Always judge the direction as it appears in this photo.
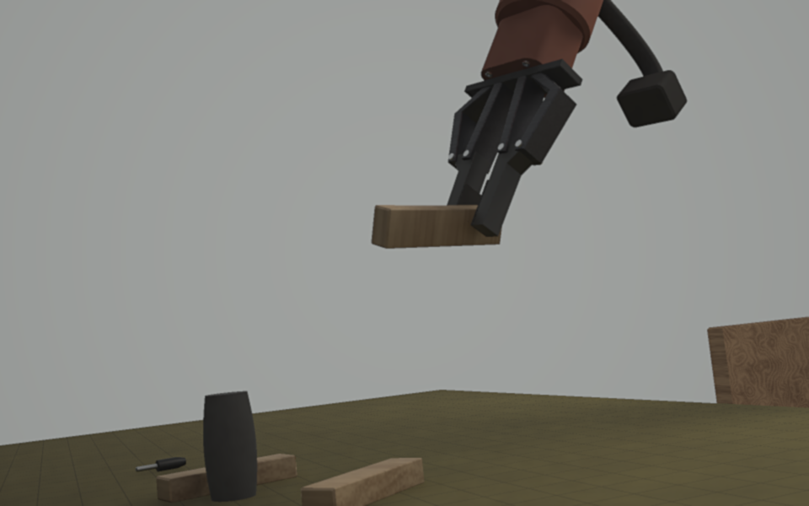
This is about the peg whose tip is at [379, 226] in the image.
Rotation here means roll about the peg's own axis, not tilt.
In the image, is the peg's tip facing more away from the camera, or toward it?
toward
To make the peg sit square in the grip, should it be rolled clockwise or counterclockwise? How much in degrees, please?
13.9 deg counterclockwise
